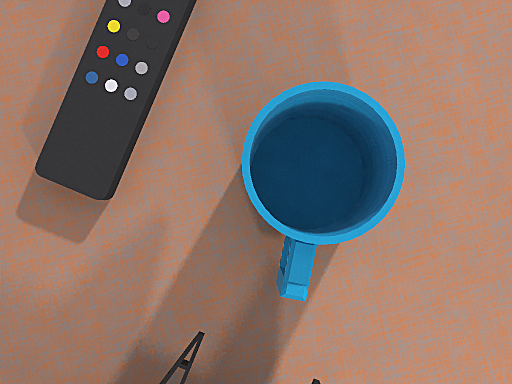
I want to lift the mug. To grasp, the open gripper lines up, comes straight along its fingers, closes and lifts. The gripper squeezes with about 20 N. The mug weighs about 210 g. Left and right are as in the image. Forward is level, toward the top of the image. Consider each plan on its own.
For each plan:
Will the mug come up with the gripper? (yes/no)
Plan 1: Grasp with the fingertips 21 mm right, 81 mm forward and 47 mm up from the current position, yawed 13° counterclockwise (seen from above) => no
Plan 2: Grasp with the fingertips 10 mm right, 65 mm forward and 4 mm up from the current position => yes
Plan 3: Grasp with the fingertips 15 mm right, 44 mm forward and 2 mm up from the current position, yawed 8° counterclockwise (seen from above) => yes
